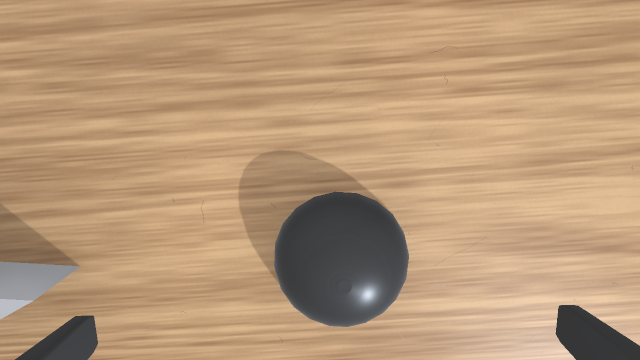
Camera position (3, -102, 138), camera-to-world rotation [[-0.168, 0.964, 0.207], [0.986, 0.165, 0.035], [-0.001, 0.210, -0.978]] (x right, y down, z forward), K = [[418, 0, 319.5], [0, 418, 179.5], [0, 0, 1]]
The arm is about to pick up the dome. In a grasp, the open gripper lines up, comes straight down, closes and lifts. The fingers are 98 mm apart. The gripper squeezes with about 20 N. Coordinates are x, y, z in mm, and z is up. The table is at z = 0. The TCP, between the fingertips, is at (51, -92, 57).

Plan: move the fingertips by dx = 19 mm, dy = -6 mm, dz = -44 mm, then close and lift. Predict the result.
It slips out of the fingers as they lift.

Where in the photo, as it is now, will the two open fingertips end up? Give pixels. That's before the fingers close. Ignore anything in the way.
(146, 303) and (447, 296)

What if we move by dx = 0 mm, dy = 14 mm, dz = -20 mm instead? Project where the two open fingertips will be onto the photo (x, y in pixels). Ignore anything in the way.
(189, 295) and (566, 287)

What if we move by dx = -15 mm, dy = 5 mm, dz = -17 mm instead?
(155, 241) and (553, 232)
